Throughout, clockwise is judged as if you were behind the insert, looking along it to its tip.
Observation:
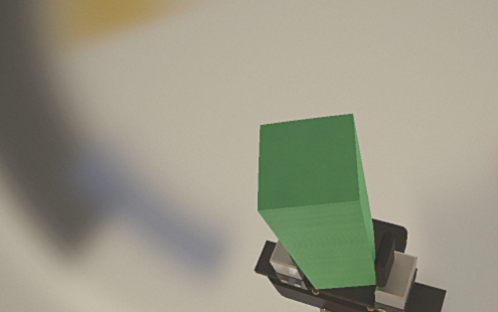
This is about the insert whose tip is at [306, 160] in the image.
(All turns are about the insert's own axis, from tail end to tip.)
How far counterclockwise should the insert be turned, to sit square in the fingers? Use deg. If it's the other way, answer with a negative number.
+21
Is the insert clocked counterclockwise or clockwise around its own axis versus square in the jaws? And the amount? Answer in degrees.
Clockwise, 21 deg
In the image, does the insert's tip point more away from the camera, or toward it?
Toward
